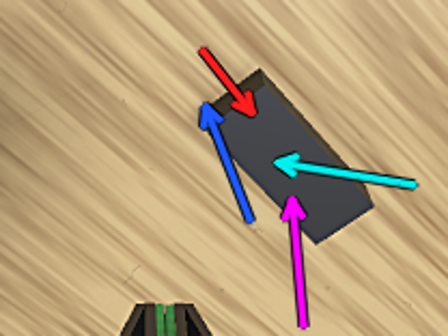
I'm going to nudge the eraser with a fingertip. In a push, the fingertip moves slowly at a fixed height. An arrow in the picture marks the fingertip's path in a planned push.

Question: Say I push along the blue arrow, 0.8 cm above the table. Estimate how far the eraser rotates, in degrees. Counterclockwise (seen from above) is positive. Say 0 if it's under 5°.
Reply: -13
